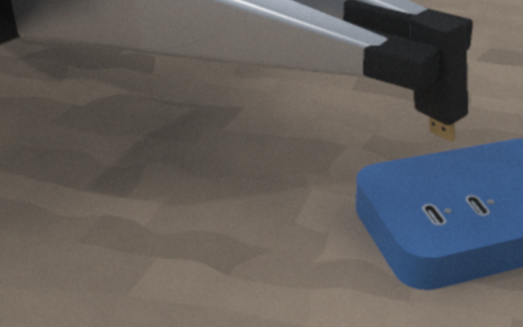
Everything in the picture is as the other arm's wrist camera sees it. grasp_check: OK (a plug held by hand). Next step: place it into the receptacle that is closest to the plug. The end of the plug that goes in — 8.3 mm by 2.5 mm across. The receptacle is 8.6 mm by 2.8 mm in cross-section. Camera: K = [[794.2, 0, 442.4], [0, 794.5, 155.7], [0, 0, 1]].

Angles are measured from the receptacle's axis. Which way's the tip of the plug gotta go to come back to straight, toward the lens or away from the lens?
Toward

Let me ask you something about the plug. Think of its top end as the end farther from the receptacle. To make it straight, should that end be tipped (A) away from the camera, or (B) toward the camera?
A

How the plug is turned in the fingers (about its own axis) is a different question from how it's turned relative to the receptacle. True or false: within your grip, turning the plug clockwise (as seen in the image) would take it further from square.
True

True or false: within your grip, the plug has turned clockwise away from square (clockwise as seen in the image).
True

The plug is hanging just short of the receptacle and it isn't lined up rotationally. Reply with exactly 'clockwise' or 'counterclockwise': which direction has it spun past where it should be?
counterclockwise

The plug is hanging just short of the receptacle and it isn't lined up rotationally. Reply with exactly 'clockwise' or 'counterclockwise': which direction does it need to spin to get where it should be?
clockwise

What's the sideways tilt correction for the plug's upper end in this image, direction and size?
Right, 7°

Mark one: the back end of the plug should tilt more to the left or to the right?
right

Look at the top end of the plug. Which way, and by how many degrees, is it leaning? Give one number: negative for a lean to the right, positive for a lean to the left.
+7°
